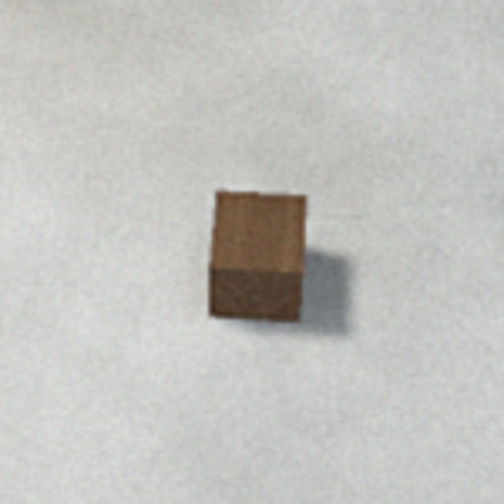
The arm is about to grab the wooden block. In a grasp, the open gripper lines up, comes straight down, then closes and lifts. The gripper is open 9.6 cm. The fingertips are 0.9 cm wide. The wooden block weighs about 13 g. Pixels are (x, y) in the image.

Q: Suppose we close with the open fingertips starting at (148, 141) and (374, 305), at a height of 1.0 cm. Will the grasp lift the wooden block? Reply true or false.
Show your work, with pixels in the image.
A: Way in: clear.
The fingers overlap it by 1.4 cm from their tips.
They meet a corner or a slope.
That's too steep for friction to hold.
Answer: false
